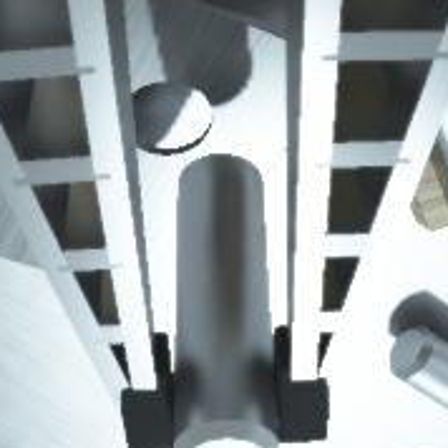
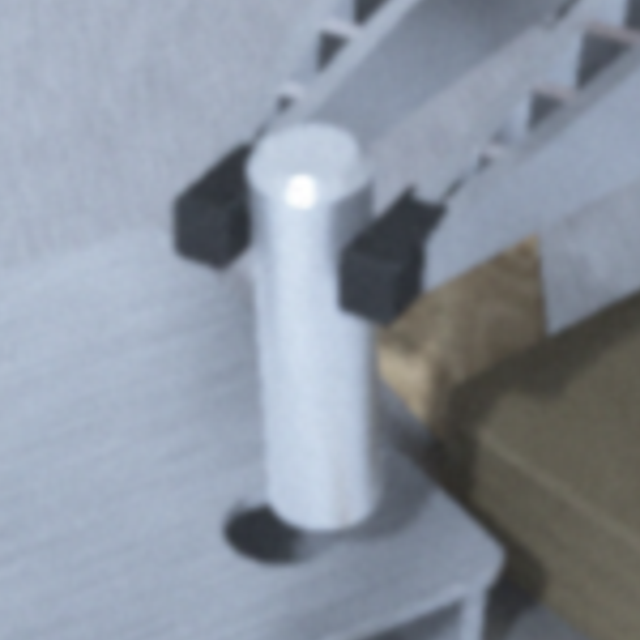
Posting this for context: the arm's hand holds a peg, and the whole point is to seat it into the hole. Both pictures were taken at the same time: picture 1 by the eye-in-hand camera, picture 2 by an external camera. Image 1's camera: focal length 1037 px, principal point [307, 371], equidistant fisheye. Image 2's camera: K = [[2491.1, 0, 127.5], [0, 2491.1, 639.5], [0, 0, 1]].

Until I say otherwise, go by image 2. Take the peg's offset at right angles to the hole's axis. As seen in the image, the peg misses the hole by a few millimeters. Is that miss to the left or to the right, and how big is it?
To the right, 5.2 mm
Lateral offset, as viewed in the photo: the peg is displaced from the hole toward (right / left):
Right
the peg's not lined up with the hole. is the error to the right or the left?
to the right
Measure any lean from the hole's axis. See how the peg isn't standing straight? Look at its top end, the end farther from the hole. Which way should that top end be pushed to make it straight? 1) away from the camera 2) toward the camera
1
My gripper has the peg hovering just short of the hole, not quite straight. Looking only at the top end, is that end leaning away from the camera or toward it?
Toward the camera.
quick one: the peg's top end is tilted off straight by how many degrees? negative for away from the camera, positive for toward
+4°
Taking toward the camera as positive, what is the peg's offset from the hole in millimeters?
7.1 mm
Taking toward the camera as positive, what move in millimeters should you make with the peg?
-7.1 mm
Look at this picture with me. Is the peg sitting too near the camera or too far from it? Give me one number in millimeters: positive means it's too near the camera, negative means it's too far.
+7.1 mm
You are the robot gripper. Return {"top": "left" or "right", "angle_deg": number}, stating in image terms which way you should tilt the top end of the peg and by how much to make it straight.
{"top": "right", "angle_deg": 4}
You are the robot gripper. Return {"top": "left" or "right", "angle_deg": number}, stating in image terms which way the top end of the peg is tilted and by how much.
{"top": "left", "angle_deg": 4}
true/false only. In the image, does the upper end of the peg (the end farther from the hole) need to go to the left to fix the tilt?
false
